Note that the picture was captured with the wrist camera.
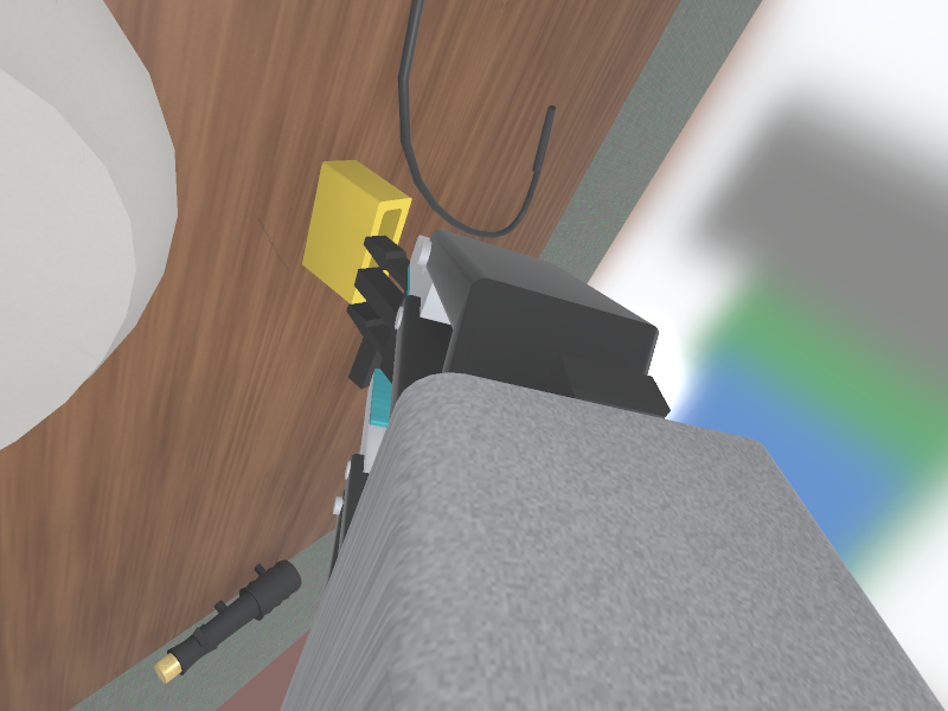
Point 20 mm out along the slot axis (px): (426, 288)
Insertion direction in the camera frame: [-0.75, -0.59, 0.30]

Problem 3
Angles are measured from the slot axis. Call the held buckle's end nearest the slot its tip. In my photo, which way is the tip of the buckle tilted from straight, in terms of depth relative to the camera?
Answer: Away from the camera

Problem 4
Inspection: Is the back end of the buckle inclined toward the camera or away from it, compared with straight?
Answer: The back end is inclined 10° toward the camera.
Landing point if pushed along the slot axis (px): (351, 263)
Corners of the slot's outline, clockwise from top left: (384, 210), (402, 208), (377, 290), (360, 295)

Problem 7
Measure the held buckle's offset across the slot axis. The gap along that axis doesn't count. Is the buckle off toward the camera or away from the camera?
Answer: toward the camera
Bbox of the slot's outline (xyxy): [360, 208, 402, 295]
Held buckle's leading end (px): (365, 275)
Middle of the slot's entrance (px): (380, 253)
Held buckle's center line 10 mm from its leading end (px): (383, 295)
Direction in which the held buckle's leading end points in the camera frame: [-0.60, -0.66, 0.46]
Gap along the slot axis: 6.3 mm
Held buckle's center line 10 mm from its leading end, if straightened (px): (389, 293)
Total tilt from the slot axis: 13°
